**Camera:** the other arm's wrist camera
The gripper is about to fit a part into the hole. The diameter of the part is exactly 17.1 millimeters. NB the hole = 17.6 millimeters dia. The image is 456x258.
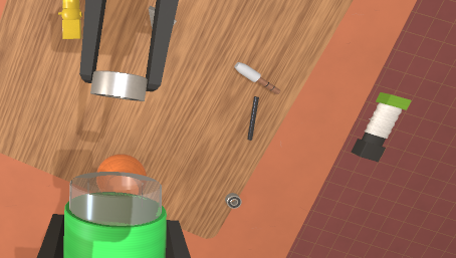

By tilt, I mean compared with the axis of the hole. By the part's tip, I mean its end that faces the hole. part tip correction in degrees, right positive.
7

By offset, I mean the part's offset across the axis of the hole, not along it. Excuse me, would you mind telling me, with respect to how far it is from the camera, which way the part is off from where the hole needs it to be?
Too near the camera

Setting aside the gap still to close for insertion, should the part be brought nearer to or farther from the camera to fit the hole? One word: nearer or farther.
farther

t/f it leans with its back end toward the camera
false

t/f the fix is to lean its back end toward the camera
true

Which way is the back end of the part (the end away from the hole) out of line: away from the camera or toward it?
Away from the camera
